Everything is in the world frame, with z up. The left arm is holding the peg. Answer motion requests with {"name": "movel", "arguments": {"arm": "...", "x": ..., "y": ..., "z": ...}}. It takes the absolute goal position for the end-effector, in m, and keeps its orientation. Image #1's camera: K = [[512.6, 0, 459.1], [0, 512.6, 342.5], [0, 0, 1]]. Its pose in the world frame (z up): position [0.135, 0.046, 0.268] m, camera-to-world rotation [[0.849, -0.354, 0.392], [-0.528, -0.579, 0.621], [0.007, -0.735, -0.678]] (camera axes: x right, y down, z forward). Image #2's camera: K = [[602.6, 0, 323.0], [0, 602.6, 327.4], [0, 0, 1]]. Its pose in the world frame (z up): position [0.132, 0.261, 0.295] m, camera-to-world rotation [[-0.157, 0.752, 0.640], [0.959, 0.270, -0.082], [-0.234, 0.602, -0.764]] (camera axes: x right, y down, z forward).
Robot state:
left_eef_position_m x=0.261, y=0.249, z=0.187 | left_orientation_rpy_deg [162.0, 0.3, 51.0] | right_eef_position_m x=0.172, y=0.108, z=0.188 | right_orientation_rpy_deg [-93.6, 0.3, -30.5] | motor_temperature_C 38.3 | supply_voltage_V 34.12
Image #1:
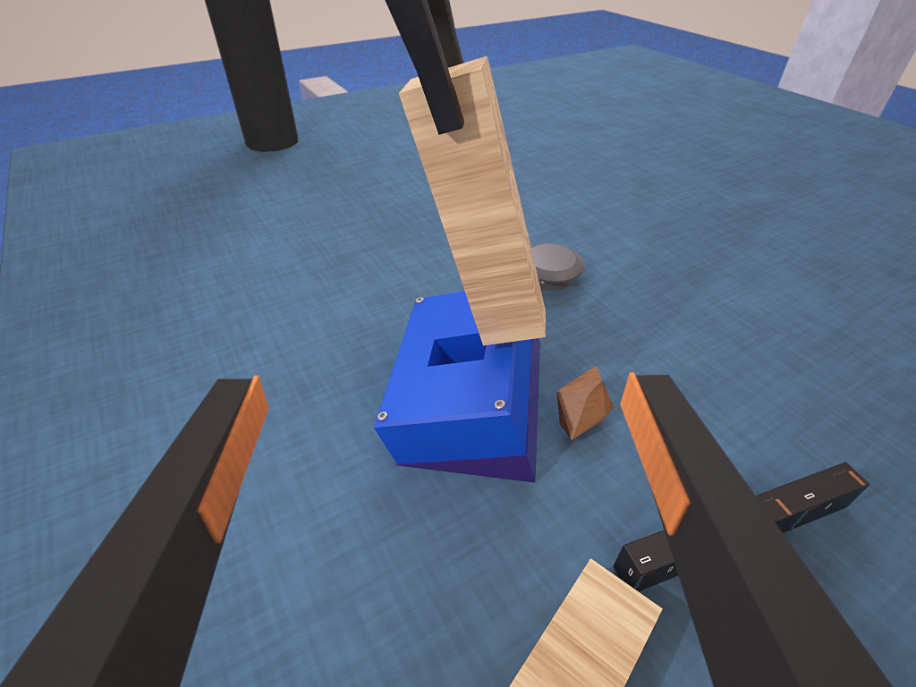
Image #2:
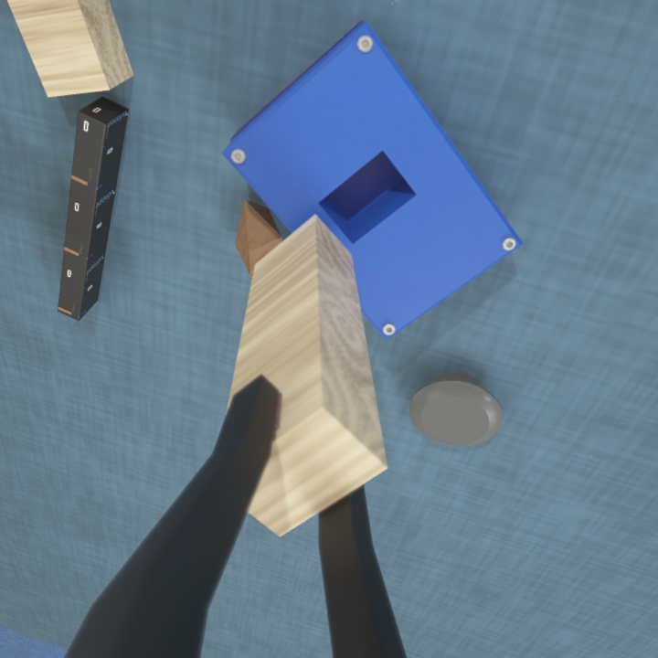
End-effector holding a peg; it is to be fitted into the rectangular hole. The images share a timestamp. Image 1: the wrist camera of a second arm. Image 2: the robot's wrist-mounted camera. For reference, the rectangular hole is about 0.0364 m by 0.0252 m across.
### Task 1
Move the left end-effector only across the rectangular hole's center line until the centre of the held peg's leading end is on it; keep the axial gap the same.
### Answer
{"name": "movel", "arguments": {"arm": "left", "x": 0.232, "y": 0.271, "z": 0.175}}
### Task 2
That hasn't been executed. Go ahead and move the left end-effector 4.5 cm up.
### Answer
{"name": "movel", "arguments": {"arm": "left", "x": 0.261, "y": 0.249, "z": 0.232}}
